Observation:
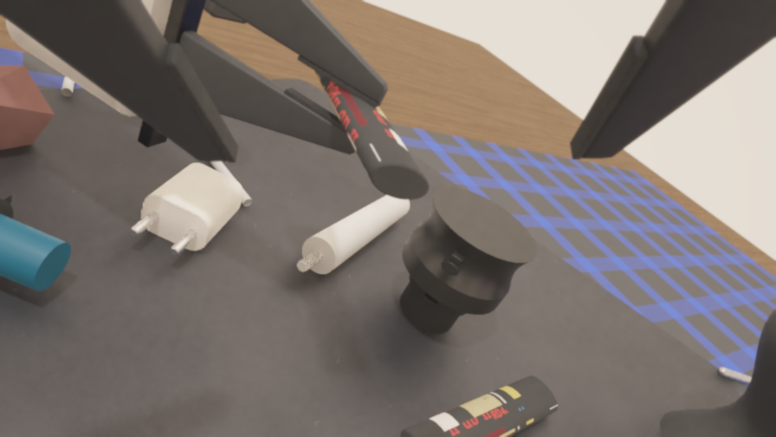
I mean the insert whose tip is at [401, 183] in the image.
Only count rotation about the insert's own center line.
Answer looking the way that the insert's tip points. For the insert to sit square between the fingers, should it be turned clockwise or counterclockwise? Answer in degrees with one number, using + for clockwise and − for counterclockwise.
8

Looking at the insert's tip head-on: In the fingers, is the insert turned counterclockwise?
No

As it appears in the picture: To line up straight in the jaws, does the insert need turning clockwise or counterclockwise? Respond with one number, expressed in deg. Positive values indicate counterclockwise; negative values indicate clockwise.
8

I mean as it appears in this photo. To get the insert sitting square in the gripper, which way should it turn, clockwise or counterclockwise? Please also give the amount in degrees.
Counterclockwise, 8 deg
